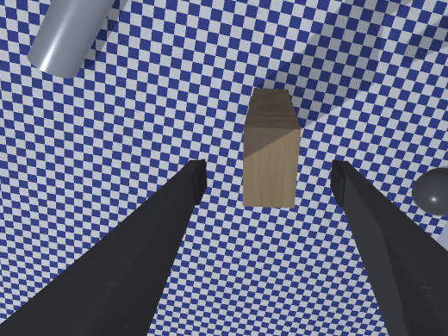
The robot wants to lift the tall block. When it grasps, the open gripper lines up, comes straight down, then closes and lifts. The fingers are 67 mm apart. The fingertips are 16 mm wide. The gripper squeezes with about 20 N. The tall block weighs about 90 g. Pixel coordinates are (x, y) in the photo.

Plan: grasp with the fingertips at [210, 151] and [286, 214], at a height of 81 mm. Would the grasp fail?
Yes.
